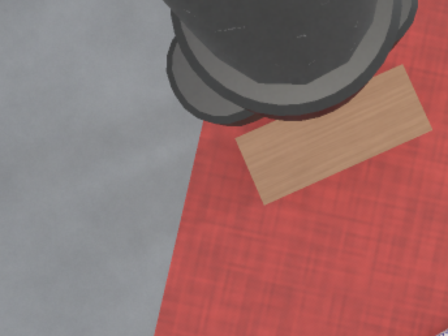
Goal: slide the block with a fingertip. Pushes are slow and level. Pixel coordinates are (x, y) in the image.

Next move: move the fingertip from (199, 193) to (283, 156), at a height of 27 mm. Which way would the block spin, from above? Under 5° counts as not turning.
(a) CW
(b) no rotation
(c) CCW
b

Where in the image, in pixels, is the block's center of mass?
(332, 134)

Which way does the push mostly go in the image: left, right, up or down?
right
